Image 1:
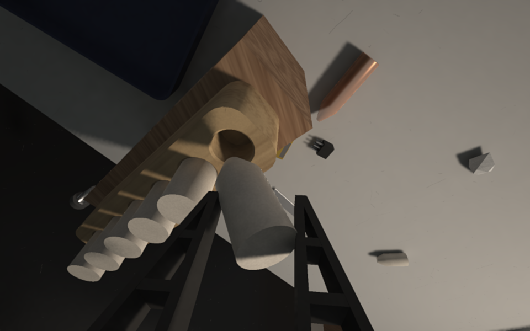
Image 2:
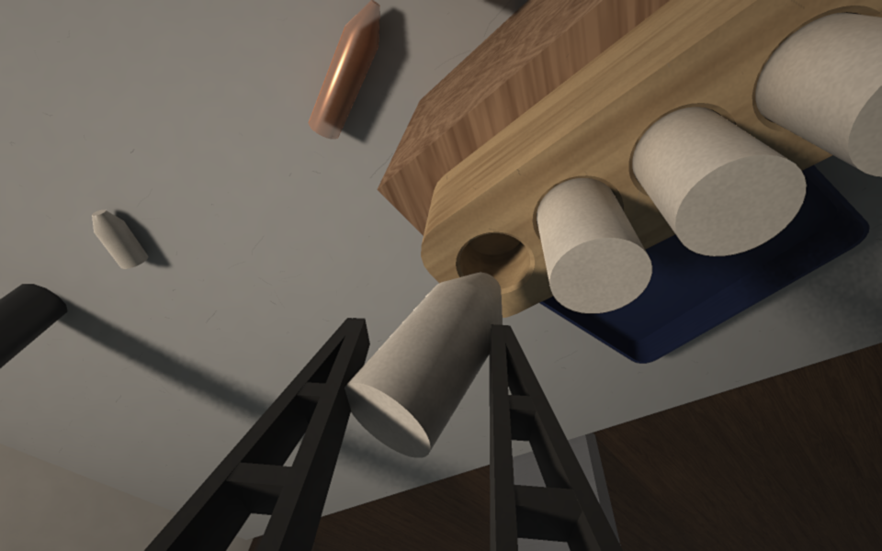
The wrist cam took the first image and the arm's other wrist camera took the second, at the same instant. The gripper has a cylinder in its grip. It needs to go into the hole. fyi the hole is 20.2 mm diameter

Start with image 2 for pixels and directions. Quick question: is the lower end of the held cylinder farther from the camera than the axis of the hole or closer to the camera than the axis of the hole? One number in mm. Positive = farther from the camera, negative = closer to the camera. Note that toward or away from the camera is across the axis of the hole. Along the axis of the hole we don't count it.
-1

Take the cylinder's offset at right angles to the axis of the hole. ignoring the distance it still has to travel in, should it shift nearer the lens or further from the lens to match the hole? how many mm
further from the lens, 1 mm

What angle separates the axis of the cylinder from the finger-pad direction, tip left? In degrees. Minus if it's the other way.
-24.9
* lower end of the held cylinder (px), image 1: (233, 165)
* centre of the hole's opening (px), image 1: (231, 149)
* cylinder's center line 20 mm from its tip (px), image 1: (245, 195)
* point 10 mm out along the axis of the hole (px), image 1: (227, 161)
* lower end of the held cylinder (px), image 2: (485, 286)
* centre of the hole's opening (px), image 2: (494, 265)
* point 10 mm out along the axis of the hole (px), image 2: (495, 287)
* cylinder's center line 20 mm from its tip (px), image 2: (448, 336)
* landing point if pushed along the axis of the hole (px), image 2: (485, 261)
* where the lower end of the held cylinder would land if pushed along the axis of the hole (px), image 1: (237, 151)
